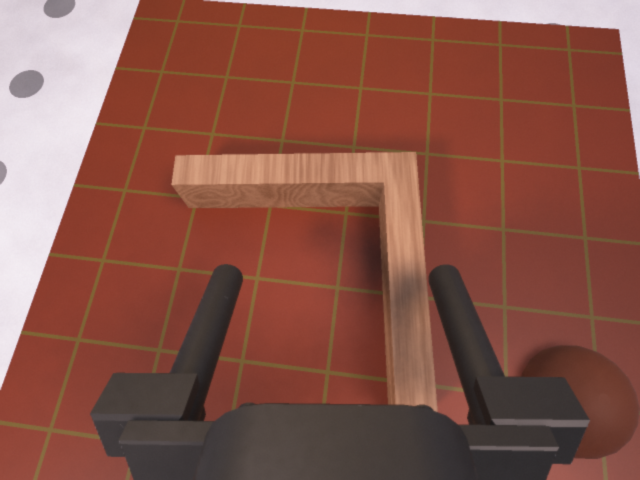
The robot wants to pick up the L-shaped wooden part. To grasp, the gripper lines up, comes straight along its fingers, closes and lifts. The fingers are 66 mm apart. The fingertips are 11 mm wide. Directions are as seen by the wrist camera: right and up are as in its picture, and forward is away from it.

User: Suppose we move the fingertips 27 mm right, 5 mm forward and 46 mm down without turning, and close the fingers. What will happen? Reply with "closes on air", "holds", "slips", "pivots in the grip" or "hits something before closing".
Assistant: holds

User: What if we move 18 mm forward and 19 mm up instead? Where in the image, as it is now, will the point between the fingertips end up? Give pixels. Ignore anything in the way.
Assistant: (333, 224)

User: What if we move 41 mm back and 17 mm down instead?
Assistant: (340, 355)

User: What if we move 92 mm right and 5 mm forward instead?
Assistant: (585, 275)

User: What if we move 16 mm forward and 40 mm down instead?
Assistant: (333, 374)

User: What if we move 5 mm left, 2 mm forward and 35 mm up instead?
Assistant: (321, 178)

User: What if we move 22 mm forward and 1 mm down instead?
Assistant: (332, 275)
